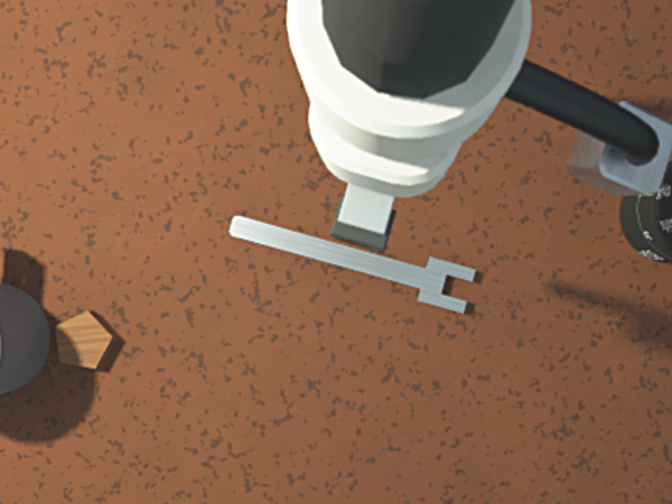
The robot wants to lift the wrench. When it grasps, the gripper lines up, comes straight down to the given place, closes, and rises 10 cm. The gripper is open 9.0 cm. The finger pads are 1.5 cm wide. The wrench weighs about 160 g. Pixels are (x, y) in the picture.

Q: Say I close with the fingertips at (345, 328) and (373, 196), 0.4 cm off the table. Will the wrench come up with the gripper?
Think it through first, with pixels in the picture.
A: Way in: clear.
The fingers overlap it by 0.4 cm from their tips.
Width at the pads: 1.4 cm
Once gripped, the pads press on it head-on.
Weight: about 160 g
Center of mass: (361, 261), 0.1 cm horizontally from the middle of where it's gripped
The pads can hold that.
Answer: Yes
